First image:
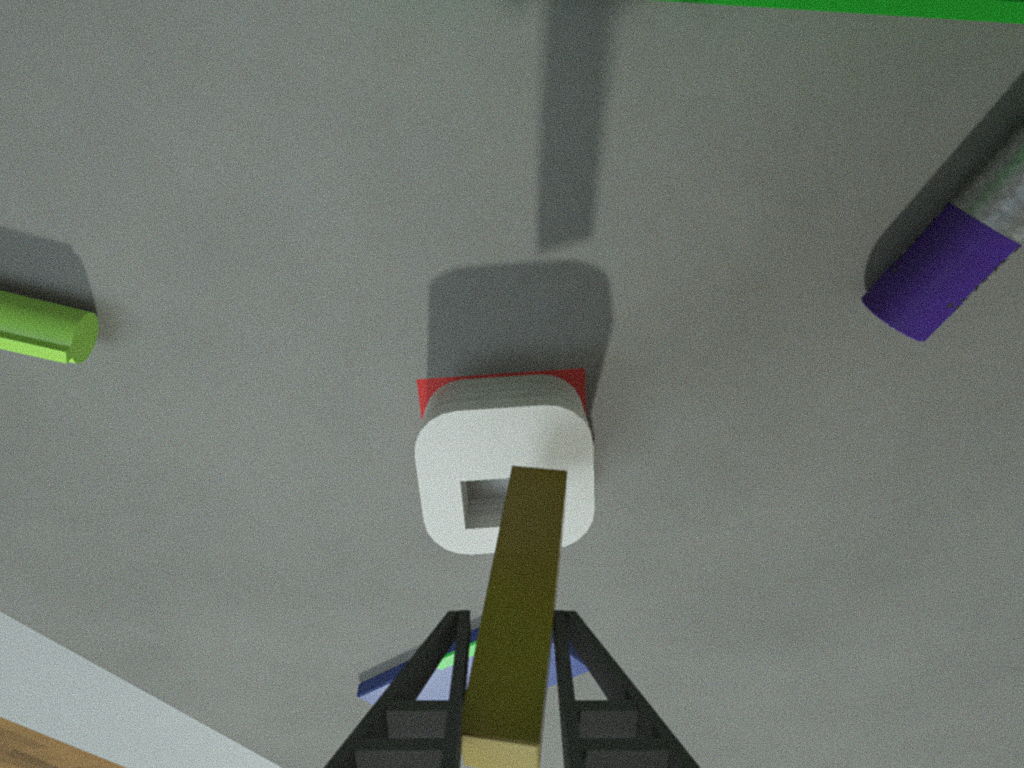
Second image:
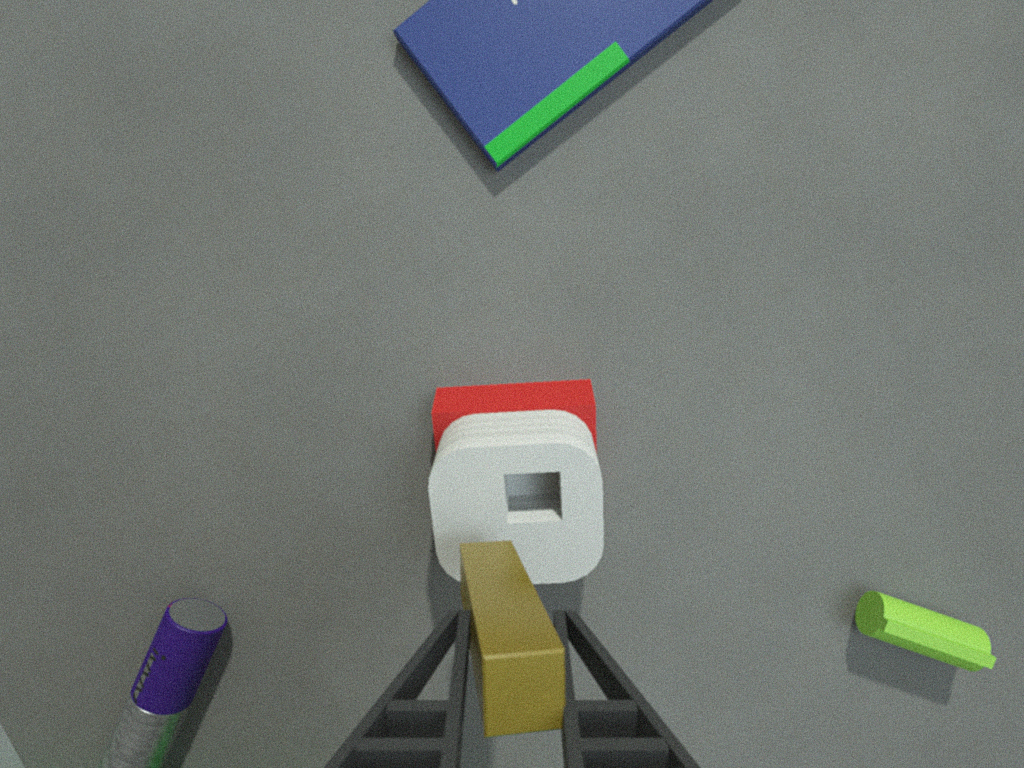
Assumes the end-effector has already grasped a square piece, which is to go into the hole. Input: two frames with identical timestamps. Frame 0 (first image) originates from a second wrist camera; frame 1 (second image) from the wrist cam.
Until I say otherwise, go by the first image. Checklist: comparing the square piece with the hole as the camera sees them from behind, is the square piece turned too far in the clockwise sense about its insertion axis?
Yes

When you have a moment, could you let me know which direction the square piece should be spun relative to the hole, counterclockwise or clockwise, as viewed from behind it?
Counterclockwise

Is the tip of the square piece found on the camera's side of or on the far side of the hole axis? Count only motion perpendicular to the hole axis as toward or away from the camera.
camera's side

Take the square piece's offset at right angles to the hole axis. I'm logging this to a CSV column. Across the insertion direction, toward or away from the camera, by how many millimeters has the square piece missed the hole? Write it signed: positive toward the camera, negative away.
9.7

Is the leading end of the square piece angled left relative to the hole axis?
no

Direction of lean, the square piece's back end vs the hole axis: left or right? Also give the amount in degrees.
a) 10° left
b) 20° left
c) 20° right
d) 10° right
a

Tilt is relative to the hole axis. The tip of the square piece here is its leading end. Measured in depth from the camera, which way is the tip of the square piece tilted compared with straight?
Toward the camera

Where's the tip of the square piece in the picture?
(539, 485)

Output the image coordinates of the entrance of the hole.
(490, 503)

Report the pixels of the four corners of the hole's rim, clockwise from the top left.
(459, 481), (516, 477), (520, 525), (465, 529)

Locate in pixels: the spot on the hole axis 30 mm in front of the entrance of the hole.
(487, 602)

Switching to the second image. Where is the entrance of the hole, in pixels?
(533, 497)

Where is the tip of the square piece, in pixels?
(485, 566)

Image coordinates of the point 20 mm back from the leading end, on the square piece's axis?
(498, 606)

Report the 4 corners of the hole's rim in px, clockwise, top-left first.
(503, 474), (560, 471), (562, 520), (507, 523)

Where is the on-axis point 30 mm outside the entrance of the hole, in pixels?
(536, 592)

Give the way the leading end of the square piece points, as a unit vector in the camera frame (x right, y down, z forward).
[-0.14, -0.04, 0.99]

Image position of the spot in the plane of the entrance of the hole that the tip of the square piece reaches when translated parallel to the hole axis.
(488, 538)

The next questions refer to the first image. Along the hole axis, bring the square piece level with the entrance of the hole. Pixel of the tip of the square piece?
(536, 461)

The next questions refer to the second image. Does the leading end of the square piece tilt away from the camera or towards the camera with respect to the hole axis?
away
